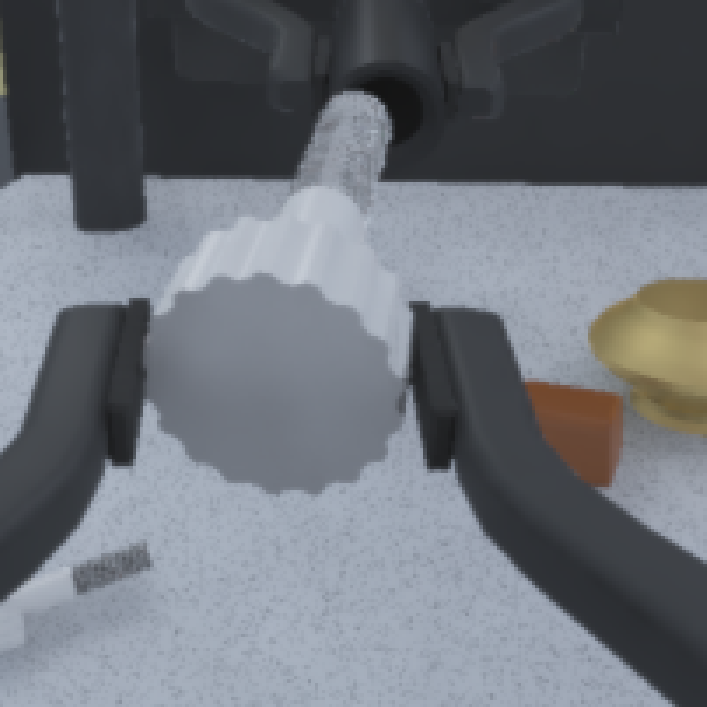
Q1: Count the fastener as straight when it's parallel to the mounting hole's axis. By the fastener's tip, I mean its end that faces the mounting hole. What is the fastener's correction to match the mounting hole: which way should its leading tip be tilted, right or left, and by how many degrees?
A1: Left, 7.2 degrees

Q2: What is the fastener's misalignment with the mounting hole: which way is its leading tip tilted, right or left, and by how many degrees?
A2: Right, 7.2 degrees

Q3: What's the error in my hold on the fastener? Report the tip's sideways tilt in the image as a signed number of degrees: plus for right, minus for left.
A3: 7.2°

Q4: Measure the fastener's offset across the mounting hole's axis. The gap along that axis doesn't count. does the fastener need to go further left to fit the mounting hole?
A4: no
